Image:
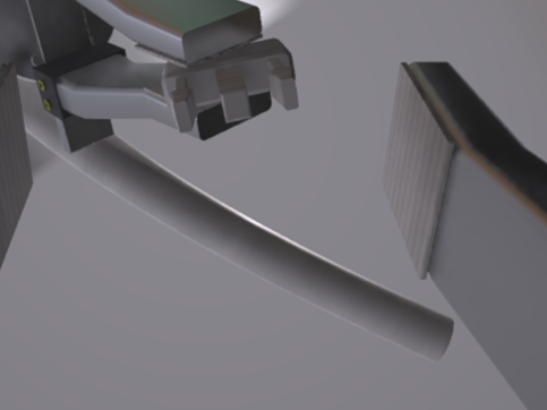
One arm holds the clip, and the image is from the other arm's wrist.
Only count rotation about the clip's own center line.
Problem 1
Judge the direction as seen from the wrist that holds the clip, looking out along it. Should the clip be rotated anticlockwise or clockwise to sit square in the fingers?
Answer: anticlockwise

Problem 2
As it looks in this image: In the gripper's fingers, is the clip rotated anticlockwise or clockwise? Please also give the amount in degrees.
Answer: 2 degrees anticlockwise
